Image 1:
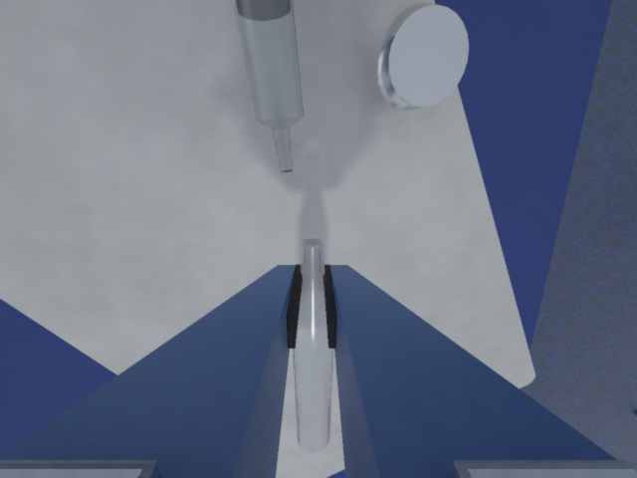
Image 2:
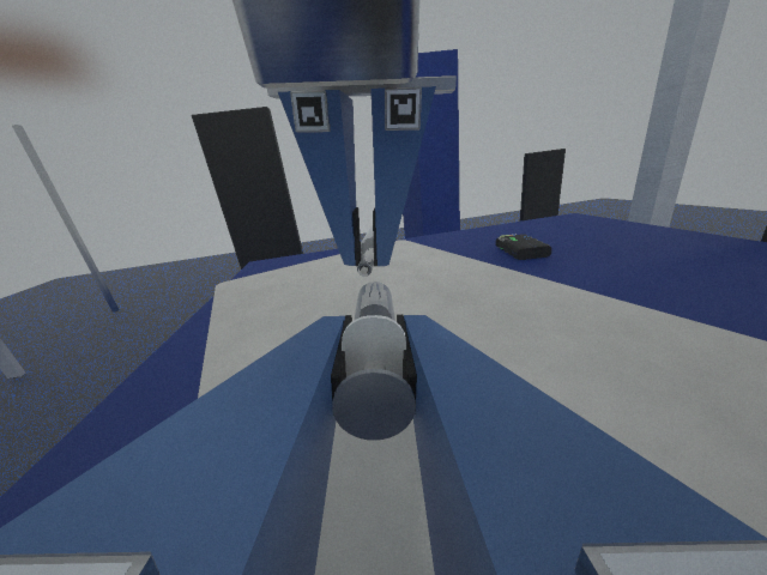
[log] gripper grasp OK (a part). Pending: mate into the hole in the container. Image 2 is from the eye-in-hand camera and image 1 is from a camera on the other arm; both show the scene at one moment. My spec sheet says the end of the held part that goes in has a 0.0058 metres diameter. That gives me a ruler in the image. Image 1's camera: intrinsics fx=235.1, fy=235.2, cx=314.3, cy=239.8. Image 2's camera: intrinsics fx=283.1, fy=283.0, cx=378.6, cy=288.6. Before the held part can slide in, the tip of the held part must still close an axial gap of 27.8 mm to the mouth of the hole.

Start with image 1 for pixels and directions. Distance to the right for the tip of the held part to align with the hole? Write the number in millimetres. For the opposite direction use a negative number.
9.1
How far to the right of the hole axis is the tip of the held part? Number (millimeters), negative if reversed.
-9.1
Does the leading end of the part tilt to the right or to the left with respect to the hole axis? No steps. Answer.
Right
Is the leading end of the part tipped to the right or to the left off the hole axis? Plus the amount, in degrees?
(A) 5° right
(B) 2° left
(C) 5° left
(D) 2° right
A
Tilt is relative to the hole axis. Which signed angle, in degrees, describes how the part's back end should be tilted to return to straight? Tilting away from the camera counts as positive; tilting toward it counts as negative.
+3°
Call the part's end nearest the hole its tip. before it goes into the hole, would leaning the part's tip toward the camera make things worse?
no
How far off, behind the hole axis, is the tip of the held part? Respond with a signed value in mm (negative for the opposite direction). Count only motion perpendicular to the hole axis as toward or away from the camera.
1.1
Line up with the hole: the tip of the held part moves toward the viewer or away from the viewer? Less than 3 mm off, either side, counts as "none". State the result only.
none
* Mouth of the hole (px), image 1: [312, 242]
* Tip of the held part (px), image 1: [287, 171]
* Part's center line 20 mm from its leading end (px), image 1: [278, 107]
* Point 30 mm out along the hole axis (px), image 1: [312, 165]
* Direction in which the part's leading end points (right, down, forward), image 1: [0.09, 0.89, 0.46]
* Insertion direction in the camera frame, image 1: [0.00, 0.91, 0.41]
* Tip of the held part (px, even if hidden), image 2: [374, 286]
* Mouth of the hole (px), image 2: [364, 269]
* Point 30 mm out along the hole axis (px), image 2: [357, 287]
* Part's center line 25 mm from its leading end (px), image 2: [374, 304]
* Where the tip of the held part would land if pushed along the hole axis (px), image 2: [378, 270]
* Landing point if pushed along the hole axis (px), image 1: [290, 241]
